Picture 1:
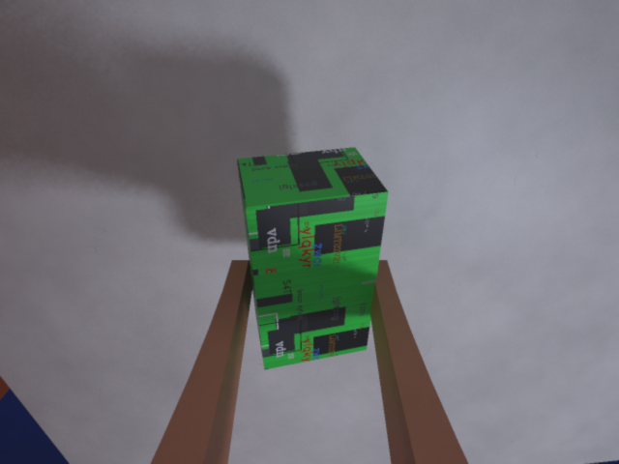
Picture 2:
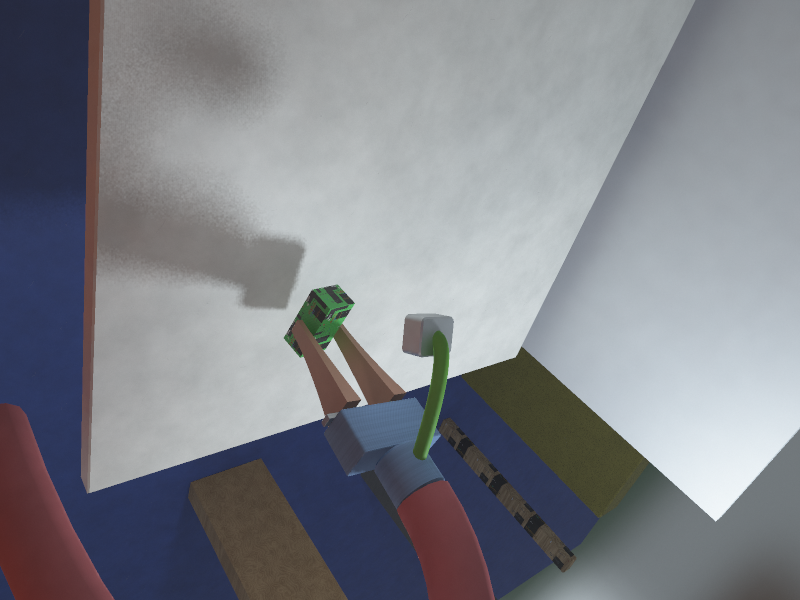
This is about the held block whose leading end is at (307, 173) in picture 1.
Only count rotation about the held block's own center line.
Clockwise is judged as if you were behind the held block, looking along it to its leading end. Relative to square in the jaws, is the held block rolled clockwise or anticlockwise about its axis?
Clockwise
